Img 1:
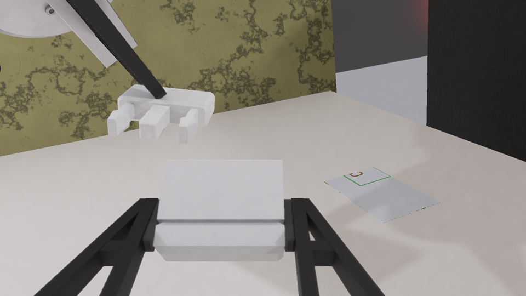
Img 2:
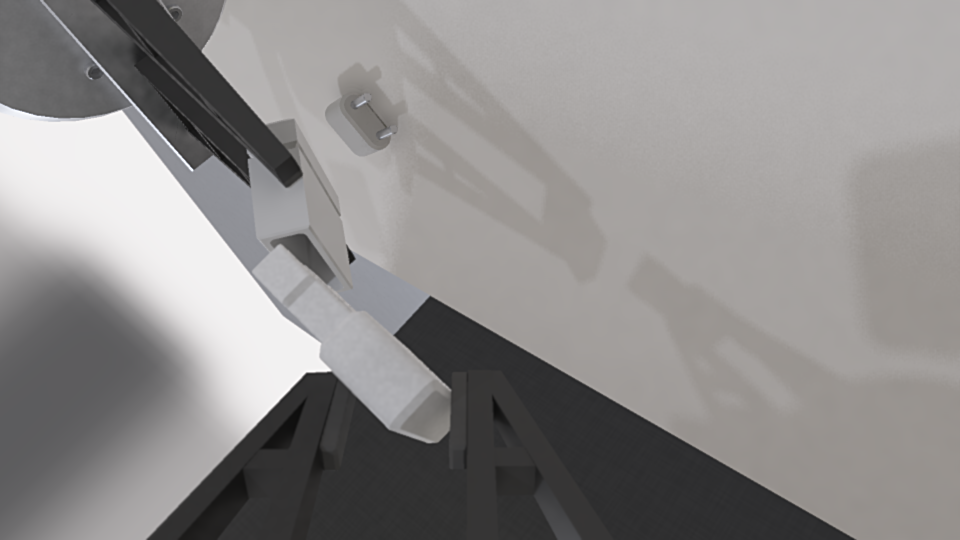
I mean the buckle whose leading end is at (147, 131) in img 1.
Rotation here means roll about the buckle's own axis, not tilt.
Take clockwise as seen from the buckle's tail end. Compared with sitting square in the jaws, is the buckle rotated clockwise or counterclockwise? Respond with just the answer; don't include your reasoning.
counterclockwise
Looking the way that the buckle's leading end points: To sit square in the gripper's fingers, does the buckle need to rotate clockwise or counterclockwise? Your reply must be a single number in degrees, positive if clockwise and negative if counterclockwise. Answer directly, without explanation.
10
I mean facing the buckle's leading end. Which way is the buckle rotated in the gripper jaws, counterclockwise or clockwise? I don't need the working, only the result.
clockwise
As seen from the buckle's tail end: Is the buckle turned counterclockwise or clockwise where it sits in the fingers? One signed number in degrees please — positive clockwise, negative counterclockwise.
-10
